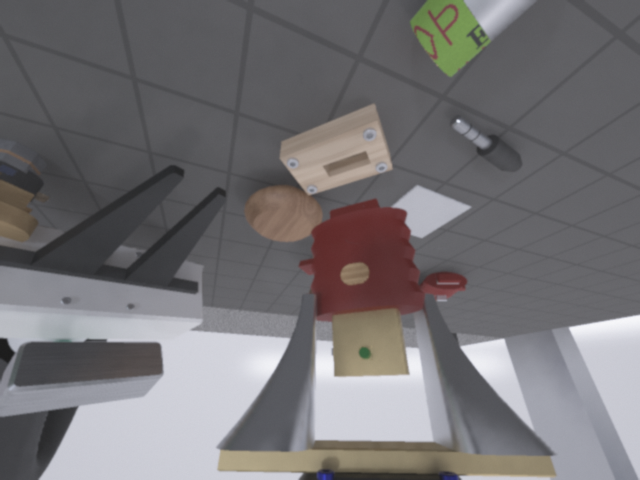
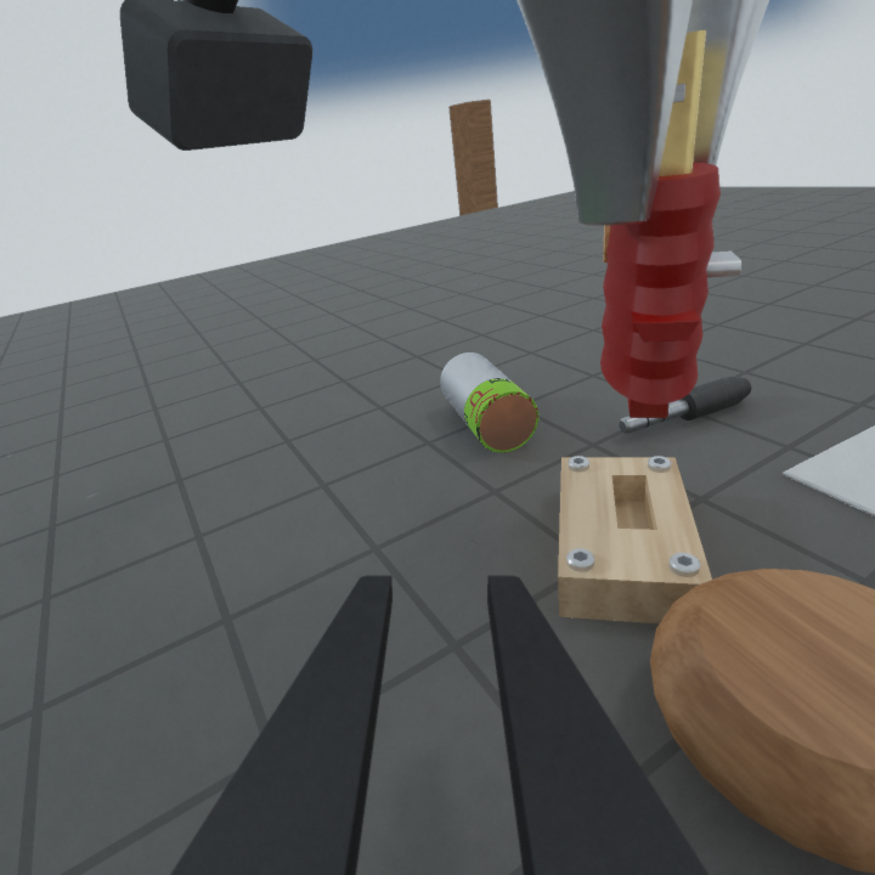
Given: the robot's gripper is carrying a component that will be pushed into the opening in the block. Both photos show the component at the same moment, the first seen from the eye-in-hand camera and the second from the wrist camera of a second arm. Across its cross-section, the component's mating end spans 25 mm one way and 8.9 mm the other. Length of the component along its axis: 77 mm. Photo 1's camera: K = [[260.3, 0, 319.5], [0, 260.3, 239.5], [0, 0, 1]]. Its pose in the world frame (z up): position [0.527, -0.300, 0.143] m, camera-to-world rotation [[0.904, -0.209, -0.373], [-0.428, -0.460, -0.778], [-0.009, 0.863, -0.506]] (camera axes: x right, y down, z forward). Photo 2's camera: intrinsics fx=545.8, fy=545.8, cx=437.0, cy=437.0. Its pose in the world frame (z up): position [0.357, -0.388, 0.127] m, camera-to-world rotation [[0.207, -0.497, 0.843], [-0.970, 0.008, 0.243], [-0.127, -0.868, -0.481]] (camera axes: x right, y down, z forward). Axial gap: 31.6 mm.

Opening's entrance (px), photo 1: (346, 164)
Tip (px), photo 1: (355, 208)
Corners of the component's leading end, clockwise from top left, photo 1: (330, 210), (375, 198), (379, 207), (336, 218)
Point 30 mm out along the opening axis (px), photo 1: (349, 205)
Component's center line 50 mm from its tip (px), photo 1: (364, 303)
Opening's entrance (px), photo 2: (632, 500)
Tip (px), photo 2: (644, 397)
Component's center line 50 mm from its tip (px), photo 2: (660, 193)
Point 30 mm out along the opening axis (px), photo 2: (638, 407)
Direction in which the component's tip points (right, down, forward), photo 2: [0.11, 0.87, 0.47]
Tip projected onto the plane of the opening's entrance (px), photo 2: (638, 495)
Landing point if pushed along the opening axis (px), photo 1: (351, 165)

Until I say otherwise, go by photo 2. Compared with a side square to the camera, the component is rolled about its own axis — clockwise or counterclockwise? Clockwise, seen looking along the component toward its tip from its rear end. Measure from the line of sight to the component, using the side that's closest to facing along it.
Counterclockwise

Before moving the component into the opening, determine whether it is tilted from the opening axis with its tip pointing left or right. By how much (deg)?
Left, 0.8°

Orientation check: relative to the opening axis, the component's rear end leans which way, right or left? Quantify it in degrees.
Right, 0.8°

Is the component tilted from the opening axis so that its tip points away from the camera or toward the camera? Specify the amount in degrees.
Toward, 0.9°

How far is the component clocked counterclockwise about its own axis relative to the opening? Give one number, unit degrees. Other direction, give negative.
-1.9

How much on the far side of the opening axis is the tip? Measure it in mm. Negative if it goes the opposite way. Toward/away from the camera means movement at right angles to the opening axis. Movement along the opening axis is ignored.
2.8

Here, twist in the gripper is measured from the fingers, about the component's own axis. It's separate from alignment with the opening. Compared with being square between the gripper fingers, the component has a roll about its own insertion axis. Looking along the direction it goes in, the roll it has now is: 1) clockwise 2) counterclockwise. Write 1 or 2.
2

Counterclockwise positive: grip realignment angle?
-22.1°

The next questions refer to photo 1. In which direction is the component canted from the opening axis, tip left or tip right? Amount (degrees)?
Left, 1.0°

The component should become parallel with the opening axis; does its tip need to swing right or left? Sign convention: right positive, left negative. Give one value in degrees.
1.0

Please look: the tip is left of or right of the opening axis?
Right

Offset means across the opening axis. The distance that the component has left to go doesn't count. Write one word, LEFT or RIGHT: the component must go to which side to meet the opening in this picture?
LEFT

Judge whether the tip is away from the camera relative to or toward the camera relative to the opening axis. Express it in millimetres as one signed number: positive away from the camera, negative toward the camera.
0.9
